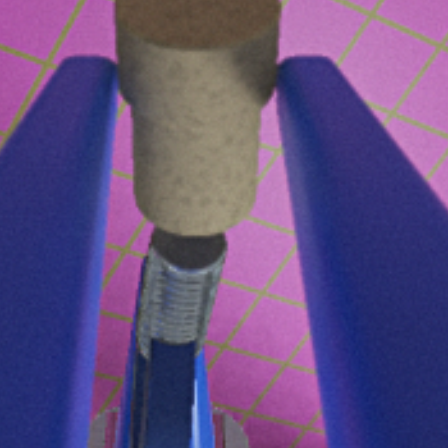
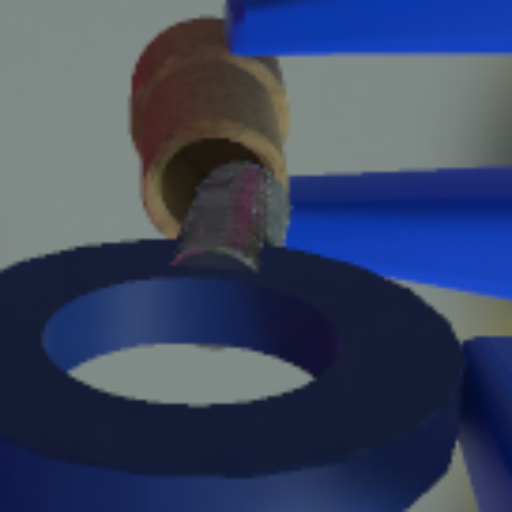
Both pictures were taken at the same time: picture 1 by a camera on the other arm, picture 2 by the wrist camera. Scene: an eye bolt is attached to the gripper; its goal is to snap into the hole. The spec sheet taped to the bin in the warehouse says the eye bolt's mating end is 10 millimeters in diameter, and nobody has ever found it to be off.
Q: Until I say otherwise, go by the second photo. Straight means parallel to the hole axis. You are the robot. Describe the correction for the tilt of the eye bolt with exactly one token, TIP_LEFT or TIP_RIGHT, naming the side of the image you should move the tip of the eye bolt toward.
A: TIP_LEFT
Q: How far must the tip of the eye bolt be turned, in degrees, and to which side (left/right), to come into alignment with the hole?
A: 8 degrees, left
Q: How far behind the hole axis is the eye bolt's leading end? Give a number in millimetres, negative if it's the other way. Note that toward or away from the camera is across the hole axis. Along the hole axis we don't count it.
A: 0
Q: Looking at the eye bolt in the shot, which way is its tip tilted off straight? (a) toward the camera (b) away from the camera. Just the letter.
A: b
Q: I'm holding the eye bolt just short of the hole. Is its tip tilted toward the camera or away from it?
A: Away from the camera.
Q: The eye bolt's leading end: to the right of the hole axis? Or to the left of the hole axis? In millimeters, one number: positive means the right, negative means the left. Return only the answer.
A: 3
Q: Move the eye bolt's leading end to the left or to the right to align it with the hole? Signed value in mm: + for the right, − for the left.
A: -3
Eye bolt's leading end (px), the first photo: (189, 239)
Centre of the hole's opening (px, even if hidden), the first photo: (195, 193)
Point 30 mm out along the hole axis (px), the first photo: (192, 352)
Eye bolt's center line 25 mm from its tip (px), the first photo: (168, 343)
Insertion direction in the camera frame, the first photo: [0.00, -0.85, -0.53]
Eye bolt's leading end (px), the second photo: (242, 207)
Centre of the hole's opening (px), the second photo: (214, 189)
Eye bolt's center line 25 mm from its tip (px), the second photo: (210, 308)
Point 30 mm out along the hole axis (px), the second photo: (226, 345)
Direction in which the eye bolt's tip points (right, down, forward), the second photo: [0.16, -0.37, 0.92]
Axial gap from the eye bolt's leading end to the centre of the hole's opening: 5 mm
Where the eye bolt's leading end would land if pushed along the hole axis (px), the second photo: (239, 184)
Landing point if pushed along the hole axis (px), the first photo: (190, 207)
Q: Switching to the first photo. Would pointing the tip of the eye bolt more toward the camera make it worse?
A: Yes
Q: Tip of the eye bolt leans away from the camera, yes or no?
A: No
